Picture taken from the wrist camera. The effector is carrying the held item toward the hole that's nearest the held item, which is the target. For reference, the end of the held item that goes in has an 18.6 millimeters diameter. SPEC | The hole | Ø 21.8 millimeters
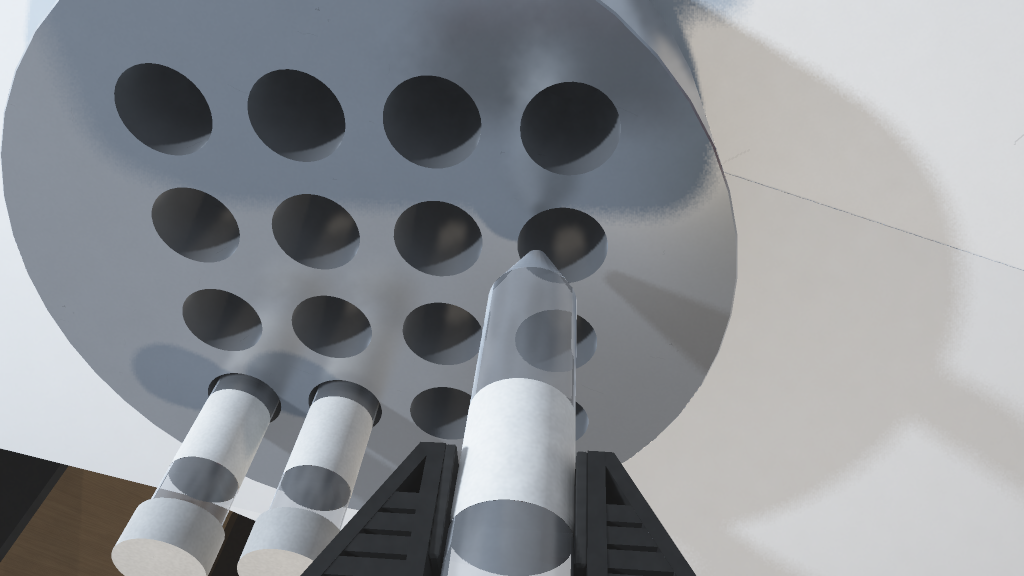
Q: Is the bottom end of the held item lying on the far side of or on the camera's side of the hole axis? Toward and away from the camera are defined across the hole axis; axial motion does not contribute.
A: camera's side
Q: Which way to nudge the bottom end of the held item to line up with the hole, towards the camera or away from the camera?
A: away
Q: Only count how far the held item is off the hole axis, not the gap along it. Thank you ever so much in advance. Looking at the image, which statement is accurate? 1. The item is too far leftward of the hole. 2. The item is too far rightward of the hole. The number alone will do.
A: 1
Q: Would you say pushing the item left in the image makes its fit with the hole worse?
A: Yes
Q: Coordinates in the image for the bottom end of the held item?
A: (536, 258)
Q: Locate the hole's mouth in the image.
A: (562, 246)
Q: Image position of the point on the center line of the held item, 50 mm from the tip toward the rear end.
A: (521, 420)
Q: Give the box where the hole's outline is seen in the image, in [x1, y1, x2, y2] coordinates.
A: [517, 207, 607, 283]
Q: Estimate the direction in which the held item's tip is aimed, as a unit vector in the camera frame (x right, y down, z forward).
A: [0.08, -0.59, 0.80]
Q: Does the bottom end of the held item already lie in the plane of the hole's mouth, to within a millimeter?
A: no
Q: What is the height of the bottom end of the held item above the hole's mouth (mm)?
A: 10.7 mm
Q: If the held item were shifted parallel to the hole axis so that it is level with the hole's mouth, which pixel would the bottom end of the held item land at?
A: (538, 233)
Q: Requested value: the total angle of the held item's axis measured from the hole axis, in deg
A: 0°
